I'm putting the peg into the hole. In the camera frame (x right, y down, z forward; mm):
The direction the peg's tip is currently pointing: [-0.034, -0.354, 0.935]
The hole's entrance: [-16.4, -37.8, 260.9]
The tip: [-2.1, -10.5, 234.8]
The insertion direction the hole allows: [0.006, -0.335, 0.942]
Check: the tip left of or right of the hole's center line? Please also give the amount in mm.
Right, 14 mm
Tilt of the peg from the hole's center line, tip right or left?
Left
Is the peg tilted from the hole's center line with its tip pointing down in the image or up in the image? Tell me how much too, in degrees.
Up, 1.1°
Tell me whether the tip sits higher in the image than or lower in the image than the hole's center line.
Lower
